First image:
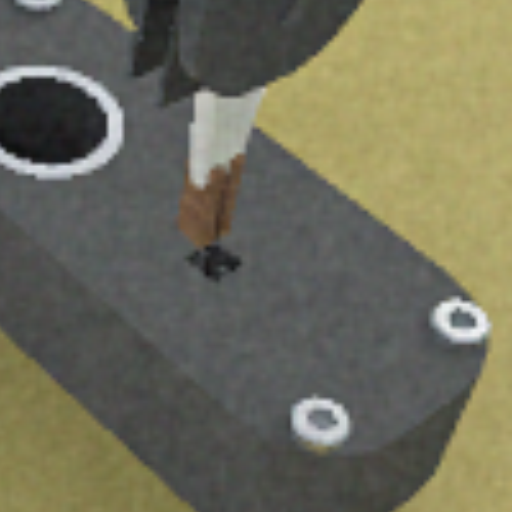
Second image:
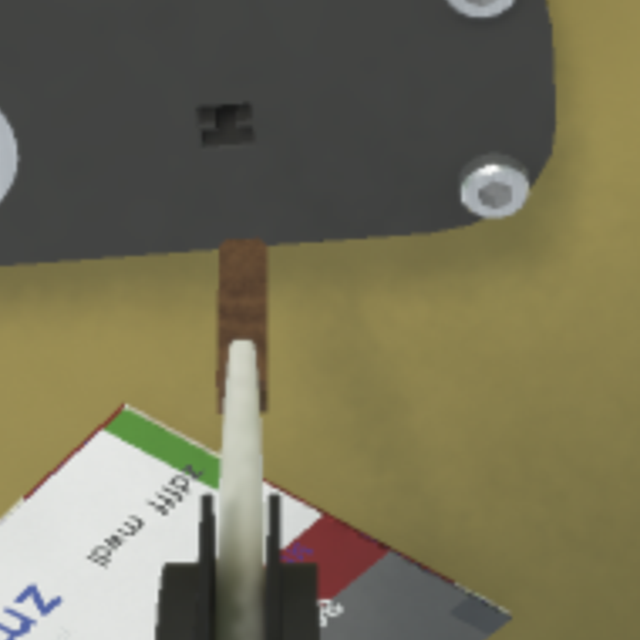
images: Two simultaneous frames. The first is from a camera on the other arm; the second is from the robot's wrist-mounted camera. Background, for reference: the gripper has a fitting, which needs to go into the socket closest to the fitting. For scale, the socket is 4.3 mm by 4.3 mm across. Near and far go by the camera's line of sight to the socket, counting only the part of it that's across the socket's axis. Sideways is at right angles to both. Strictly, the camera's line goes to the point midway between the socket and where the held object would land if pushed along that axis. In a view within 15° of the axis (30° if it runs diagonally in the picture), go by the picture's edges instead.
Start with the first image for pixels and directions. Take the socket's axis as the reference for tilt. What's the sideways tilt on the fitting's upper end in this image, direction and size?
Left, 2.0°
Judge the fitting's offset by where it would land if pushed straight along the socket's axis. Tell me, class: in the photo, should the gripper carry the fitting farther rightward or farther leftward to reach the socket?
It should carry it farther rightward.
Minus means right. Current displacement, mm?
2.0 mm
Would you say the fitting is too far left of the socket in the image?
Yes
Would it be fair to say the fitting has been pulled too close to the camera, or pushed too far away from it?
pulled
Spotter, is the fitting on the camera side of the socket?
Yes
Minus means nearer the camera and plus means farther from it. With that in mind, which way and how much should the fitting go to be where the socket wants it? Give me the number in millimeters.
+4.8 mm
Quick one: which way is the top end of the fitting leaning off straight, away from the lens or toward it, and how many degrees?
Toward the lens, 3.5°
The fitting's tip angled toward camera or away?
away
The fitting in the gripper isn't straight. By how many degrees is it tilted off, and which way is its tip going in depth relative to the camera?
3.5°, tip away from the camera
